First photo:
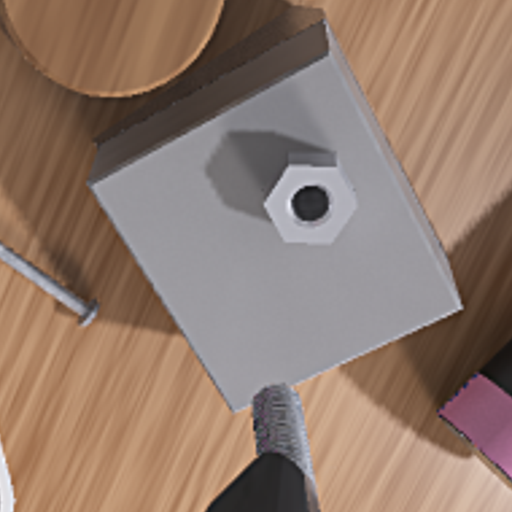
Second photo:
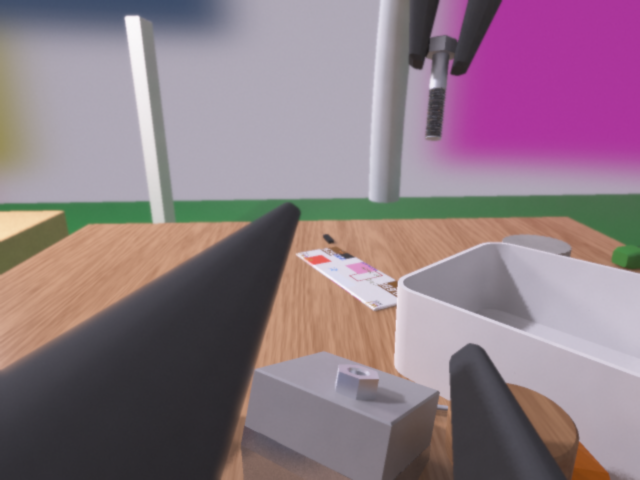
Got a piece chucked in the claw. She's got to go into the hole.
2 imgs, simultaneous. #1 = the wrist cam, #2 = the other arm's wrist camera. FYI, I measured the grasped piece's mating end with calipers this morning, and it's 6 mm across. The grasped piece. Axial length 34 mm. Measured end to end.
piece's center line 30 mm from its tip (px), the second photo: (441, 53)
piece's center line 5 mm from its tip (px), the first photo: (279, 427)
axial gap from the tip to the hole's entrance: 87 mm
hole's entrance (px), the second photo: (358, 371)
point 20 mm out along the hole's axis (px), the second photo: (368, 318)
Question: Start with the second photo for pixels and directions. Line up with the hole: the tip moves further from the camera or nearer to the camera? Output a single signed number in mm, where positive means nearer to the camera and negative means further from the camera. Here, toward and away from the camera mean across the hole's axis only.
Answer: -3
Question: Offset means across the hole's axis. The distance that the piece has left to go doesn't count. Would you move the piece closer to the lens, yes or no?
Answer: No
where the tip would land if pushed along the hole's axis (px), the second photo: (388, 380)
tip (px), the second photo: (433, 139)
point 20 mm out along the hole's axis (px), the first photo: (314, 249)
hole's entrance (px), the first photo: (310, 205)
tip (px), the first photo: (276, 403)
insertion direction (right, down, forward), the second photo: [-0.17, 0.98, 0.04]
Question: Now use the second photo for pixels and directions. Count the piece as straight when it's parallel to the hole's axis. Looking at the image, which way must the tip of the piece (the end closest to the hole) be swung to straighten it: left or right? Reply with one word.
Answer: left
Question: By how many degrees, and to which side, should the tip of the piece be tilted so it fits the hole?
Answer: 5° to the left
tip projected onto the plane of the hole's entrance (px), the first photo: (272, 156)
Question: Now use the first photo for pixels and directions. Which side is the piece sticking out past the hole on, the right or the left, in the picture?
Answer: left
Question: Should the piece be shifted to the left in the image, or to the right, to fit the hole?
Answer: It should be shifted to the right.
